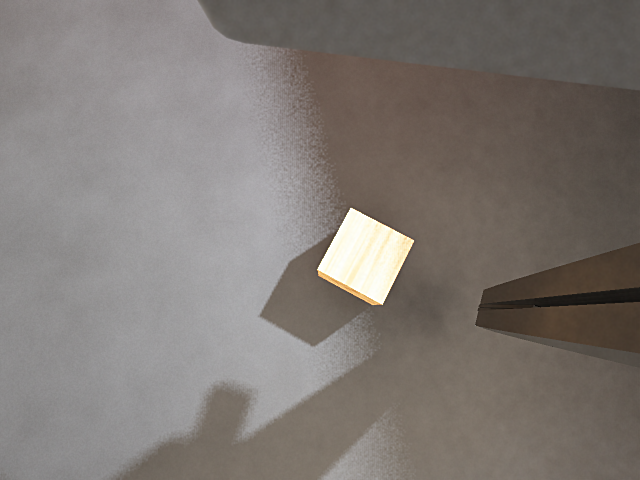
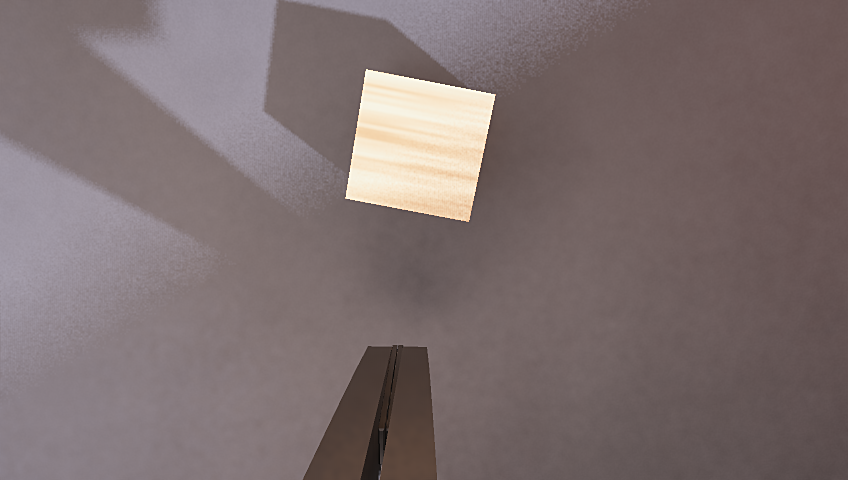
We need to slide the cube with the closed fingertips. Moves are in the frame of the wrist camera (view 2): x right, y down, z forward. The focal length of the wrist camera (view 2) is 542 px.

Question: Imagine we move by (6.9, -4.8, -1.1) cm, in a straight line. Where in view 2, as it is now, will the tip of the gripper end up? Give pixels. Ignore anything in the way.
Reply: (648, 190)

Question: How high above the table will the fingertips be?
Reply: 2.4 cm

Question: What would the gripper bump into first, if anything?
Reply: Nothing
